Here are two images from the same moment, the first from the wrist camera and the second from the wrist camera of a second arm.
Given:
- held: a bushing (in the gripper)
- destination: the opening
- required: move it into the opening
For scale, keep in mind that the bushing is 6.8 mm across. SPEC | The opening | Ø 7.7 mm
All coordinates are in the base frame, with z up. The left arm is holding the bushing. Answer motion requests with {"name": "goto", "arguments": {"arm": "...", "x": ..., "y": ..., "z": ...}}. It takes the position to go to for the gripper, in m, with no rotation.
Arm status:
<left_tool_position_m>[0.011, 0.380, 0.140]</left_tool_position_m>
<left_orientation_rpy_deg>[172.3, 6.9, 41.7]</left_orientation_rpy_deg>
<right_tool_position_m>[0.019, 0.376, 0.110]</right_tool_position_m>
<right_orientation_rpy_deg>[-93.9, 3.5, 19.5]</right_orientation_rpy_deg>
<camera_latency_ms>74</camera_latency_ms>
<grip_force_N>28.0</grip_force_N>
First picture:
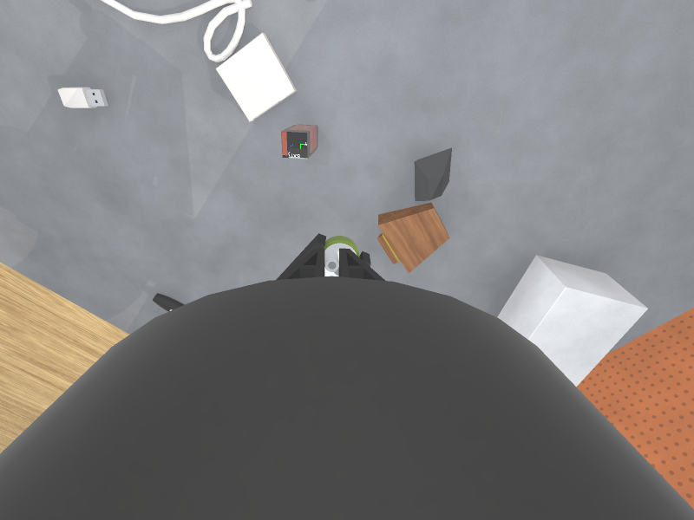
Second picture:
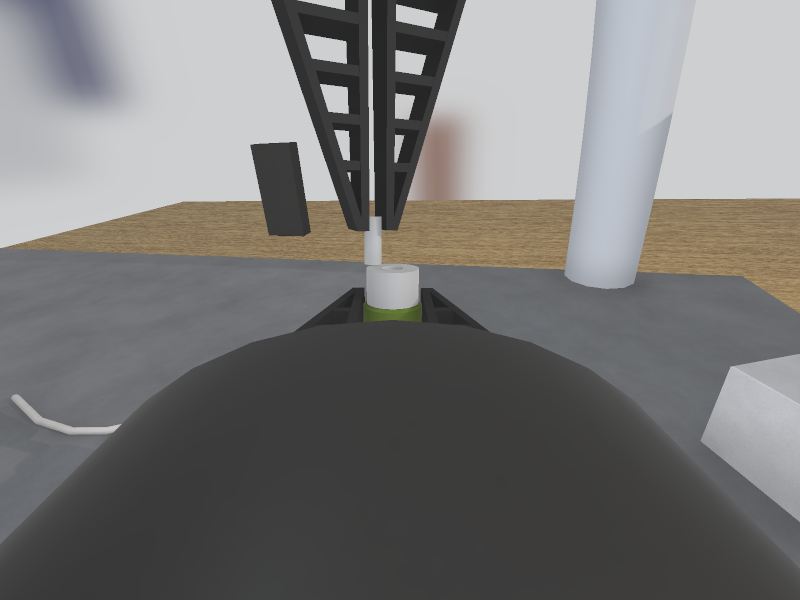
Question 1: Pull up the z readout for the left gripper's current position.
0.140 m
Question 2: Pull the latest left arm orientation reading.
[172.3, 6.9, 41.7]
